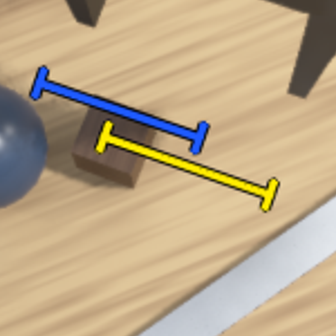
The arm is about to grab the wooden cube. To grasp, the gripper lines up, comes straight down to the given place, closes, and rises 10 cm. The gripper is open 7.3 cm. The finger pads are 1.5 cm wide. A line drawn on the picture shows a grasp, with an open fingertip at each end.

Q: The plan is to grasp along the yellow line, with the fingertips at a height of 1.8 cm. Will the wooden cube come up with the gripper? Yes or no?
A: No
